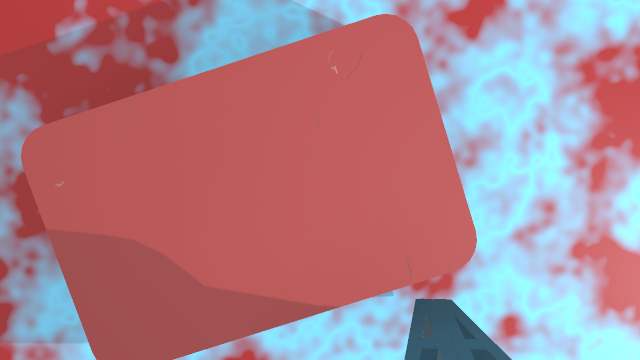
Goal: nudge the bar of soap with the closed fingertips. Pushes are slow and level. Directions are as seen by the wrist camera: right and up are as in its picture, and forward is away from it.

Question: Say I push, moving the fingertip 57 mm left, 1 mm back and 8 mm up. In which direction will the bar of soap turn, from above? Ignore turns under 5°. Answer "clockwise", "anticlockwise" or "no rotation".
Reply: clockwise

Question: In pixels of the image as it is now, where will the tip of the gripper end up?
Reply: [217, 282]

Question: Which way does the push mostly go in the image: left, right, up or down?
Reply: left

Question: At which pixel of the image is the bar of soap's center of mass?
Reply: [258, 192]
